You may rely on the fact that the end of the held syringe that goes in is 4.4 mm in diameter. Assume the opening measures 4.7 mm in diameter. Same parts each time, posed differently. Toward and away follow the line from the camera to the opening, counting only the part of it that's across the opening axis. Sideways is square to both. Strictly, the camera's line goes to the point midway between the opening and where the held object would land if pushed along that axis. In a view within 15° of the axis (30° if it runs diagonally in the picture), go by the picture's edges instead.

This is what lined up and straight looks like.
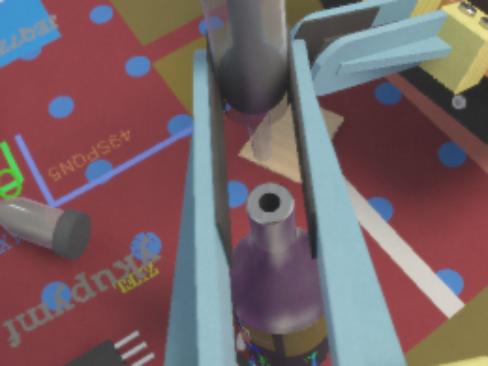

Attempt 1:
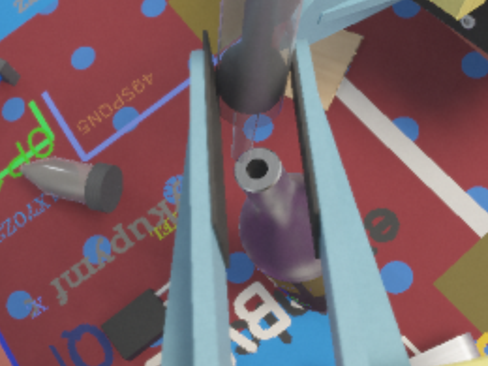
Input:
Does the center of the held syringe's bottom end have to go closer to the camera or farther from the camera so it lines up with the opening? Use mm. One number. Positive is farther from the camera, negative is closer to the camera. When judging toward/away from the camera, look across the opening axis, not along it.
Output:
2.7

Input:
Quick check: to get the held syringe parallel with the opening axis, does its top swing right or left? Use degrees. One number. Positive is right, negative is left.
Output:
-19

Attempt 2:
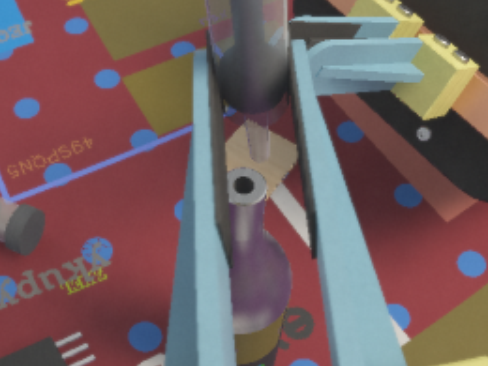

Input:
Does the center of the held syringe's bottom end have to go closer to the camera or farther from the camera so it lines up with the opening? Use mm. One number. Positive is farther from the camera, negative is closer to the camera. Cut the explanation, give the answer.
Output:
7.1

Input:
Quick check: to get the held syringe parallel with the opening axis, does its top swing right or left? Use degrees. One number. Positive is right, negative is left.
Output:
6
